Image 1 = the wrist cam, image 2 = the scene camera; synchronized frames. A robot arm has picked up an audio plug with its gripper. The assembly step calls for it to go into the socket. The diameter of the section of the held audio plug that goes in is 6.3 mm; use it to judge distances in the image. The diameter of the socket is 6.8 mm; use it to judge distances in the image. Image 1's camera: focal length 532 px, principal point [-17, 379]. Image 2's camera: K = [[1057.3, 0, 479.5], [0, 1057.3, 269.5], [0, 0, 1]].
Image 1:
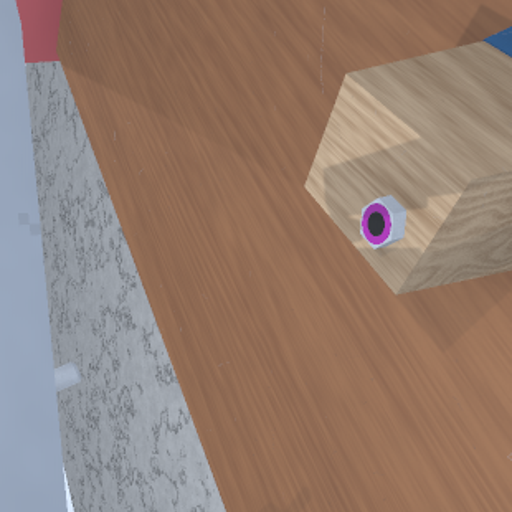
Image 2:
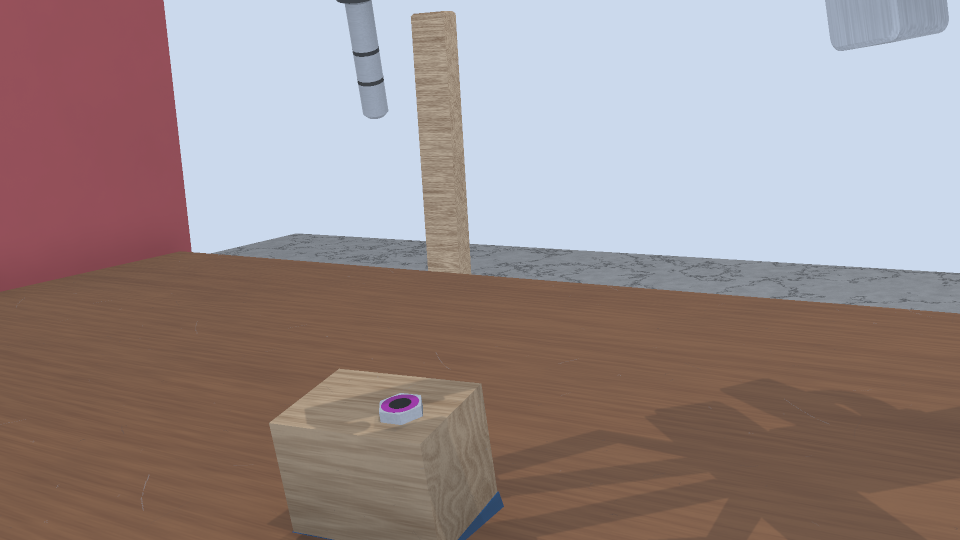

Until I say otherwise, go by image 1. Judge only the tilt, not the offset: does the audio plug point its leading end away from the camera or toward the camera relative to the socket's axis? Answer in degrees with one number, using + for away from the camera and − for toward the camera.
-3.1
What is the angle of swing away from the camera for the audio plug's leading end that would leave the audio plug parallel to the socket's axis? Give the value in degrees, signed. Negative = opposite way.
+3.1
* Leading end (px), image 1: [78, 370]
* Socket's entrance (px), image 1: [376, 224]
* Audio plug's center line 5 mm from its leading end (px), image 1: [62, 377]
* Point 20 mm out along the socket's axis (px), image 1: [303, 240]
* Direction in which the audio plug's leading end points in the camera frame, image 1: [0.90, -0.41, -0.12]
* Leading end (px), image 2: [376, 115]
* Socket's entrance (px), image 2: [400, 403]
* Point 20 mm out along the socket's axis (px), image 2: [389, 341]
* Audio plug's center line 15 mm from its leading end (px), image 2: [367, 57]
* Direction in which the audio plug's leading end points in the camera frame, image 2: [0.09, 0.84, 0.53]
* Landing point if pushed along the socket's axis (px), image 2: [430, 433]
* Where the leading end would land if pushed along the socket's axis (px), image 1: [392, 304]
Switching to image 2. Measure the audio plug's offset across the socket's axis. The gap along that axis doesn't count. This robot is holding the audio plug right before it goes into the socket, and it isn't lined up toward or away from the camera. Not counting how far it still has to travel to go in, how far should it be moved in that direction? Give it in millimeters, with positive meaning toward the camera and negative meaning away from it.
-21.8 mm
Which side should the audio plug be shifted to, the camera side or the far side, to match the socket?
The far side, 21.8 mm.
